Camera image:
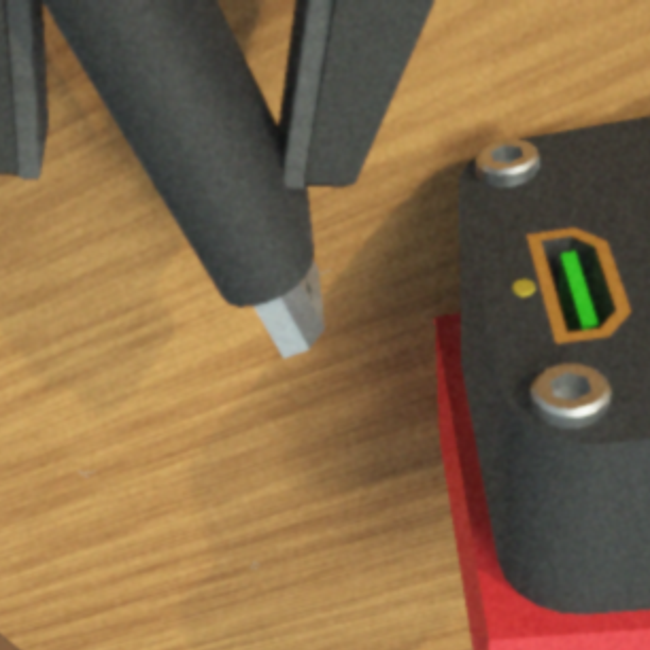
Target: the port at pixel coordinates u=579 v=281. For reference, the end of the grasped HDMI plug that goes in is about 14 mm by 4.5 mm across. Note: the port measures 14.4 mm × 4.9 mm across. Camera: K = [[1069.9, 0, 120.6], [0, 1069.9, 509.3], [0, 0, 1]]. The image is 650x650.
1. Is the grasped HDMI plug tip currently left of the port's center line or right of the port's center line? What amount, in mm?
Left, 27.1 mm
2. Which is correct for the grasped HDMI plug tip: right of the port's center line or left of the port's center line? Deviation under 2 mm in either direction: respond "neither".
Left
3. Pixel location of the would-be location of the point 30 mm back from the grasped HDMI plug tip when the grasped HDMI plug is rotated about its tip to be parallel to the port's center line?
[258, 32]
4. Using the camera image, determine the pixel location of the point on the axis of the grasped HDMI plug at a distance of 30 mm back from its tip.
[168, 61]
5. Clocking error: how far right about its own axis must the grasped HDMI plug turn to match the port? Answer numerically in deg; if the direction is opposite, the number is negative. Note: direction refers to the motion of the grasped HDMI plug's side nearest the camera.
-1
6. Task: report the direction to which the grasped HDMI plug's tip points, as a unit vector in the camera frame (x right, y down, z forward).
[0.49, 0.58, 0.65]
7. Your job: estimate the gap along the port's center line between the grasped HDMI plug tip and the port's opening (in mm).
2.0 mm
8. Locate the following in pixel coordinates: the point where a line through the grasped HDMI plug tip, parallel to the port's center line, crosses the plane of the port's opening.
[304, 321]
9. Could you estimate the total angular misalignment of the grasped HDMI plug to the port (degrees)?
15°
